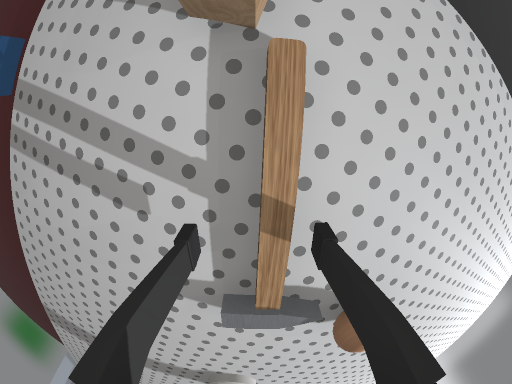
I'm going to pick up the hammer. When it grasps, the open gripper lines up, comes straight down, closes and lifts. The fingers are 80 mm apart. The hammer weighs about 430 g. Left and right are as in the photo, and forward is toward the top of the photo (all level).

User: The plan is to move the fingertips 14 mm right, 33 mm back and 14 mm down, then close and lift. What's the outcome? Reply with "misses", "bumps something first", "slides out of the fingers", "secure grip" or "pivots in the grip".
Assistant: secure grip
